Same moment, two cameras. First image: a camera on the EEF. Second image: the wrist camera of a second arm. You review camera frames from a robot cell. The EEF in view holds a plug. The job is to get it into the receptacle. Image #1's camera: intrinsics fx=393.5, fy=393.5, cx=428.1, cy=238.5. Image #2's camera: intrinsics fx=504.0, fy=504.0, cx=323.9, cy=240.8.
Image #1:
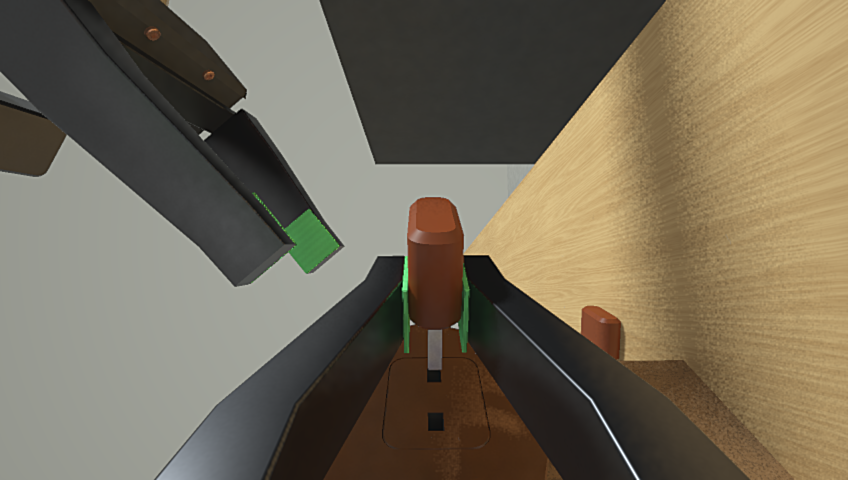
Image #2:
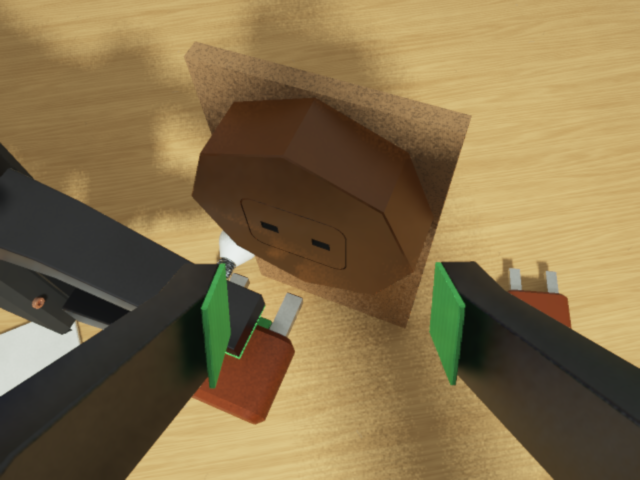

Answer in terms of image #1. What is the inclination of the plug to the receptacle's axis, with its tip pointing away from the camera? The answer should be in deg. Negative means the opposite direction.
0

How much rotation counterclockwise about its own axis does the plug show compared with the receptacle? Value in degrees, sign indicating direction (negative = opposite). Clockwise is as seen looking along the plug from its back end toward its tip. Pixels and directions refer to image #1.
0
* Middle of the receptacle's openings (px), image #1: [434, 396]
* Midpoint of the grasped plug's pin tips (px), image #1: [433, 342]
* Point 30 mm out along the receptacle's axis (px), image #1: [435, 325]
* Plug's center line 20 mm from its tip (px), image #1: [433, 289]
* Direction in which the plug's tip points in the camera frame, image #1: [0.00, 0.93, 0.37]
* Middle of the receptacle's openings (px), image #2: [294, 235]
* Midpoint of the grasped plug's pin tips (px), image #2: [268, 286]
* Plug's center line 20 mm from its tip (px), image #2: [244, 335]
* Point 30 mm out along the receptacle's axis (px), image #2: [261, 302]
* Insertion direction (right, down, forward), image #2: [0.38, -0.82, 0.43]
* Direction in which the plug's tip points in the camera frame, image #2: [0.38, -0.82, 0.43]
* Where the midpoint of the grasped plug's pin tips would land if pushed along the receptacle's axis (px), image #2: [294, 235]
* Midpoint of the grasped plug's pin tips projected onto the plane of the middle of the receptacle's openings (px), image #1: [433, 396]

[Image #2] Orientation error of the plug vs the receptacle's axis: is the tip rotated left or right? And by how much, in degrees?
0°
